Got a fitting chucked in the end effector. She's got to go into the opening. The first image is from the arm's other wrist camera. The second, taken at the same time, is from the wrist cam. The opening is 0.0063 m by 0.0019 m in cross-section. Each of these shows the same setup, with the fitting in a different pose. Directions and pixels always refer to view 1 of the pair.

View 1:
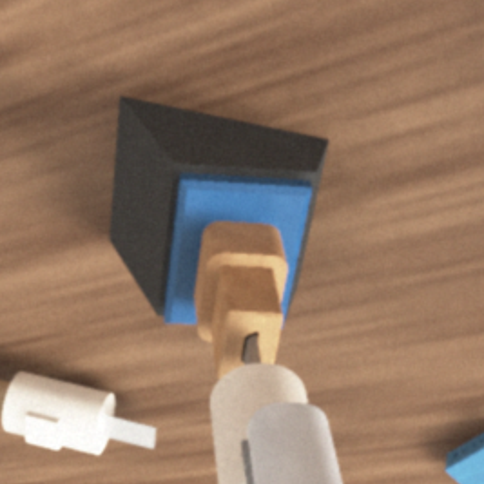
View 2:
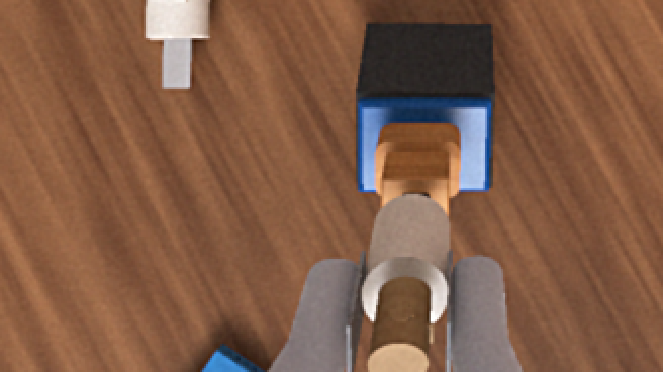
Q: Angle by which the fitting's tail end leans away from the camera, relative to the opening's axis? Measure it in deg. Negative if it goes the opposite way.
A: 0

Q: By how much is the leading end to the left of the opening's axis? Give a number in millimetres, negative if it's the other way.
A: 0.0

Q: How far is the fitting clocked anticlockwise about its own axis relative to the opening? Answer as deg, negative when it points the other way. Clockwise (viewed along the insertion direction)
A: 0

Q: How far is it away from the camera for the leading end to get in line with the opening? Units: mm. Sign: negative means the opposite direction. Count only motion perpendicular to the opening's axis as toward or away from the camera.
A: 0.0

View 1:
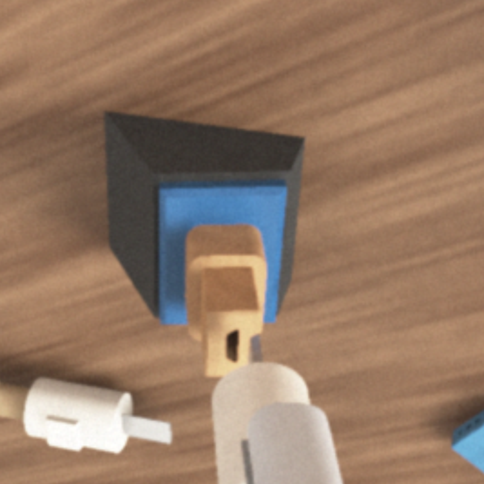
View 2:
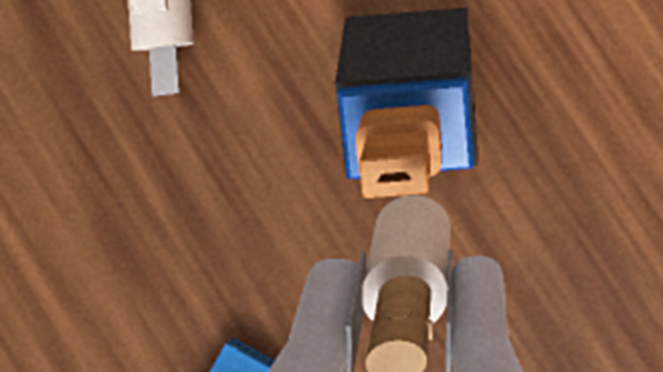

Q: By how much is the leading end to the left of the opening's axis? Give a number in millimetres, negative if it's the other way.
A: -2.8

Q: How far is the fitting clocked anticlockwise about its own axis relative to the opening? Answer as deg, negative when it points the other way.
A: -2

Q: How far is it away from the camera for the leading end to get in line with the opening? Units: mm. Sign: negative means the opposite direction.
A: 3.9
